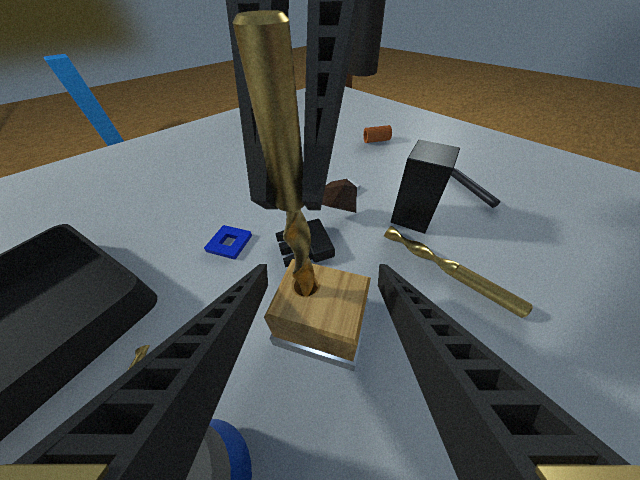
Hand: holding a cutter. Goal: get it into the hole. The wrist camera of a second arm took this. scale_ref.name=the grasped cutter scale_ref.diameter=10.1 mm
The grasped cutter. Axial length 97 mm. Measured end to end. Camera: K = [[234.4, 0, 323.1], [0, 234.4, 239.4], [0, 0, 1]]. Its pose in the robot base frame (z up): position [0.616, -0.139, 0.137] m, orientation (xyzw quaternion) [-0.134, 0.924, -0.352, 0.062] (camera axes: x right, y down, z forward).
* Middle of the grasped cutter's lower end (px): (305, 287)
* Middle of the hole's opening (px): (305, 284)
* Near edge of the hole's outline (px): (307, 295)
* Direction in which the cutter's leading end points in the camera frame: [0.02, 0.66, 0.75]
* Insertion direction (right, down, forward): [0.02, 0.67, 0.74]
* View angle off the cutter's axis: 30°
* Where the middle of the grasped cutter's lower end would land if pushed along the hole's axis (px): (305, 288)
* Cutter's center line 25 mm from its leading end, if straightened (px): (300, 256)

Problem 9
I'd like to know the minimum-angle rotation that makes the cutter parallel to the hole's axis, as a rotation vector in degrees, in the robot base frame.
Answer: [1, 0, 0]

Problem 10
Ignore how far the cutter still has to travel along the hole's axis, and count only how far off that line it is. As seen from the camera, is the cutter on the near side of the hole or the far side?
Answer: near

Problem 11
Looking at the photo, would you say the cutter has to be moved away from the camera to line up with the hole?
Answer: Yes

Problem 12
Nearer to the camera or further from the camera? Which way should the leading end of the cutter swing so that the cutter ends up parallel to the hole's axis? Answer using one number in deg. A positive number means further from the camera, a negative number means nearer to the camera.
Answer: -1

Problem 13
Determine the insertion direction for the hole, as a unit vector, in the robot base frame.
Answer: [0.00, 0.00, -1.00]

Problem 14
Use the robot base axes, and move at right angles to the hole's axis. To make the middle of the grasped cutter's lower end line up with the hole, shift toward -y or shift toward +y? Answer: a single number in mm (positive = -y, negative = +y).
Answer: 2.1
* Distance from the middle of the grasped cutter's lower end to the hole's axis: 2.2 mm
